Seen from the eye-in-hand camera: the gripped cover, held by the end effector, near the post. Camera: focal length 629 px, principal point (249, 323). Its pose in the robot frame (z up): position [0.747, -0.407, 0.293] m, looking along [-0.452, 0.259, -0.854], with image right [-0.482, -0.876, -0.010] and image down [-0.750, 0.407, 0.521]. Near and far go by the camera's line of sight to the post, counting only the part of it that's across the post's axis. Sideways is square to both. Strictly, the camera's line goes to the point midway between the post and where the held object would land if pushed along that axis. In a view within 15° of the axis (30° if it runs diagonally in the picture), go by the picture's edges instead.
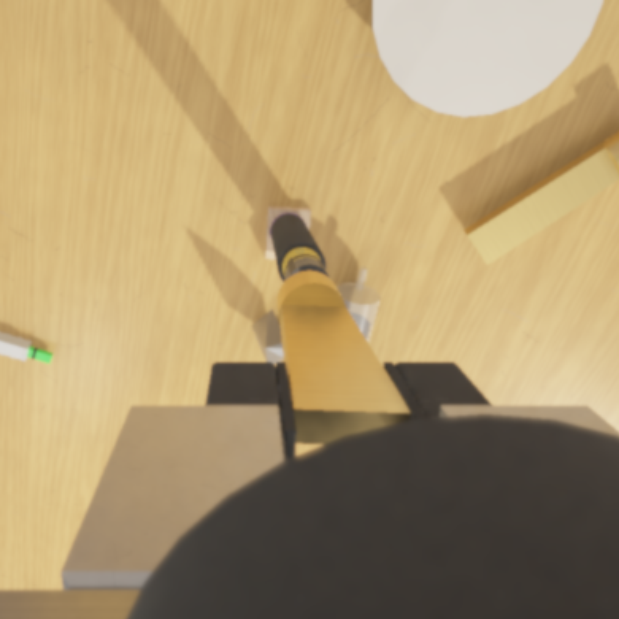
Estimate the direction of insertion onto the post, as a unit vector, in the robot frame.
[-0.21, 0.13, -0.97]
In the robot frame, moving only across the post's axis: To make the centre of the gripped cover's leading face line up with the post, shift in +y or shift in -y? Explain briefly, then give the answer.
Move right ≈ 1.9 mm, along [-0.15, -0.98, -0.09]
Move away from the camera ≈ -0.6 mm, along [-0.97, 0.13, 0.22]
y: 1.9 × -0.98 + -0.6 × 0.13 = -1.9 mm
=> -y
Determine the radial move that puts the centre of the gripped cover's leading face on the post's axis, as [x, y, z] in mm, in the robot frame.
[0.3, -1.9, -0.3]
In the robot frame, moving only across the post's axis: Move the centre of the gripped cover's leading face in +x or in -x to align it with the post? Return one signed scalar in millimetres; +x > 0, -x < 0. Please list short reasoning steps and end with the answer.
Move right ≈ 1.9 mm, along [-0.15, -0.98, -0.09]
Move away from the camera ≈ -0.6 mm, along [-0.97, 0.13, 0.22]
x: 1.9 × -0.15 + -0.6 × -0.97 = 0.3 mm
=> 0.3
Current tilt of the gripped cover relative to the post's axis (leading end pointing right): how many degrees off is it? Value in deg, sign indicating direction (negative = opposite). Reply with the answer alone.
0
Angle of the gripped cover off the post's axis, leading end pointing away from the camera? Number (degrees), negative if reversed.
0
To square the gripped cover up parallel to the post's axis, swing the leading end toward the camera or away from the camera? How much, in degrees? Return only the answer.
0°
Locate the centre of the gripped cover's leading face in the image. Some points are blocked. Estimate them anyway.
(308, 301)
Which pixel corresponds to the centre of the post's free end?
(309, 286)
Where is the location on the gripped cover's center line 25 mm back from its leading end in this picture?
(316, 326)
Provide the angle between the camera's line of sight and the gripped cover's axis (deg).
16
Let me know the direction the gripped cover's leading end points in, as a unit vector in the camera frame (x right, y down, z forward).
[0.00, -0.30, 0.95]
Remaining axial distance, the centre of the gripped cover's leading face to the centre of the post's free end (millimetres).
Hard to tell from nearly end-on: probably 1 to 22 mm. A look from the side would settle it.
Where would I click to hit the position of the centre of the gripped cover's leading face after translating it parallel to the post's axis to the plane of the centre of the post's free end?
(304, 289)
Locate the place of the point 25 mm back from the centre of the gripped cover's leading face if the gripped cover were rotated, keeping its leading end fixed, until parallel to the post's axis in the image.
(316, 326)
